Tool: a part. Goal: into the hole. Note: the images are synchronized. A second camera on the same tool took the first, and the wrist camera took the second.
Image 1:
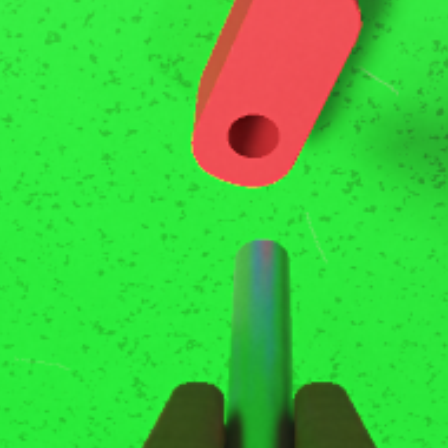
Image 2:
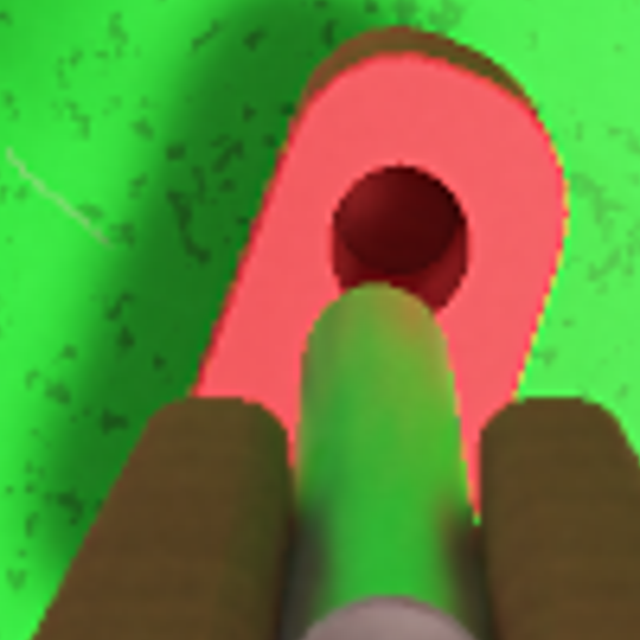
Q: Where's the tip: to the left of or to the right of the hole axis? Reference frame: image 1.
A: right
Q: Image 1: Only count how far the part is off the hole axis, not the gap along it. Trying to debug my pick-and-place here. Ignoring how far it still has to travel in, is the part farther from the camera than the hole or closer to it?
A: Closer
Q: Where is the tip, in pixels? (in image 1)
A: (262, 261)
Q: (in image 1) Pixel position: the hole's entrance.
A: (253, 136)
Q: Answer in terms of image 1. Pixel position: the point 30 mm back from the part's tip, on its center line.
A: (260, 424)
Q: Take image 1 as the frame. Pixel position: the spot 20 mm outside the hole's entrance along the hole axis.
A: (252, 203)
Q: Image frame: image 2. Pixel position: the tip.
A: (375, 369)
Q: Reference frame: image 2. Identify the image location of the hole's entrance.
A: (399, 244)
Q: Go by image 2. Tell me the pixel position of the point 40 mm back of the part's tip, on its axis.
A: (383, 608)
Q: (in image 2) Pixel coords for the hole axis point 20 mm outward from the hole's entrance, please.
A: (402, 300)
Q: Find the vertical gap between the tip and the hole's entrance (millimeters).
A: 35.2 mm
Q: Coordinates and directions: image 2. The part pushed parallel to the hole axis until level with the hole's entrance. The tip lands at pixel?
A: (375, 257)
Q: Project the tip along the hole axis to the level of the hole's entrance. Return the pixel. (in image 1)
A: (262, 133)
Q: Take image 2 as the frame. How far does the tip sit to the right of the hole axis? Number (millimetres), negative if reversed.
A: -1.9
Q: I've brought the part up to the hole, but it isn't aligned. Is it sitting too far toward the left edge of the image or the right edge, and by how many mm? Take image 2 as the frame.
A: The left edge, 1.9 mm
